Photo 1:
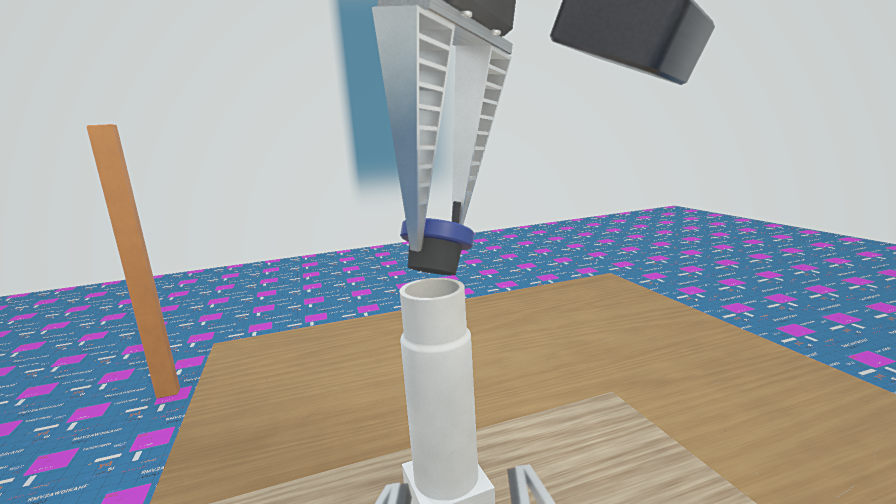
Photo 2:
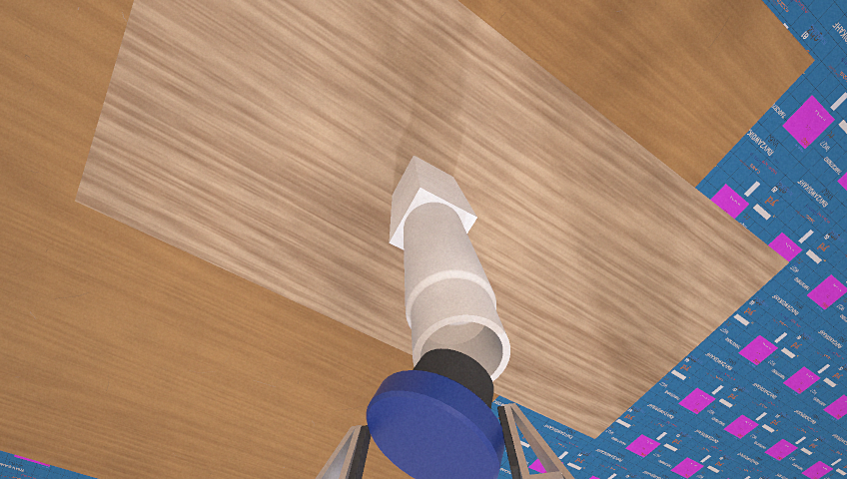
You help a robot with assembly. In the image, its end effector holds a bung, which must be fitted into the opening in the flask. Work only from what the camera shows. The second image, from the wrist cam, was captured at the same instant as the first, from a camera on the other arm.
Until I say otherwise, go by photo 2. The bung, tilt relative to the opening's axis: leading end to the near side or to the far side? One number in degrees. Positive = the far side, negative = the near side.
0
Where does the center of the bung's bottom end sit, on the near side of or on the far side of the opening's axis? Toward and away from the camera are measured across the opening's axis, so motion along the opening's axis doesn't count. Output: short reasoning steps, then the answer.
Photo 2: leading end at (454, 379), opening at (461, 356)
Photo 1: leading end at (431, 271), opening at (432, 288)
Let g be the gap along the axis, d the offset away from photo 2's camera, and s the offset to the right in photo 2
s ≈ -3.9 mm
In photo 2 it looks 6.5 mm out along the axis: 0.67 g + 0.74 d + 0.02 s = 6.5
In photo 1 it looks 8.8 mm out along the axis: 0.94 g + 0.17 d - 0.29 s = 8.8
Solving: g = 7.8 mm, d = 1.8 mm
=> far side
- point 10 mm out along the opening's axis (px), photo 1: (430, 269)
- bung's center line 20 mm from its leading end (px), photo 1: (437, 233)
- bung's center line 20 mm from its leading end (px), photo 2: (431, 434)
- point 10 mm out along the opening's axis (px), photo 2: (467, 378)
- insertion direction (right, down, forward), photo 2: [-0.06, -0.39, 0.92]
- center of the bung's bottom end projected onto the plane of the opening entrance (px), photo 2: (451, 362)
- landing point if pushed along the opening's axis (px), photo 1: (432, 285)
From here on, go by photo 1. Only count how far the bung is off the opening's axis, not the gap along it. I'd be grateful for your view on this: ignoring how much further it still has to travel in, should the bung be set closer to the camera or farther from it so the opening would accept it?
closer
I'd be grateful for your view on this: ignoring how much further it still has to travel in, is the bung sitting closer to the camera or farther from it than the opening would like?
farther
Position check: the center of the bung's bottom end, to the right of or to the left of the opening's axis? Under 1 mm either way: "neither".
neither
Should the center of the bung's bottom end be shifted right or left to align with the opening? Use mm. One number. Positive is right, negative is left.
-0.5
